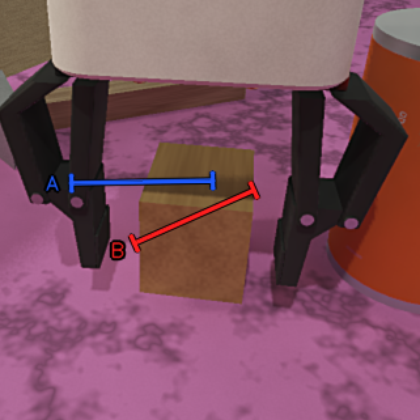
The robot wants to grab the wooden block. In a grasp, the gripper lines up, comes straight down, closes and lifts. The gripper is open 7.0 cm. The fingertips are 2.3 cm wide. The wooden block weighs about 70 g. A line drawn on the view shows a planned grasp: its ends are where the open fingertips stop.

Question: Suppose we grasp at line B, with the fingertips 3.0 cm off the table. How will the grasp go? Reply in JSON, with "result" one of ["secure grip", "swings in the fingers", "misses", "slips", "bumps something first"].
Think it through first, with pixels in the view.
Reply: Open fingertips: (134, 243) and (253, 190)
Way in: a finger hits the wooden block at (254, 154).
Answer: {"result": "bumps something first"}
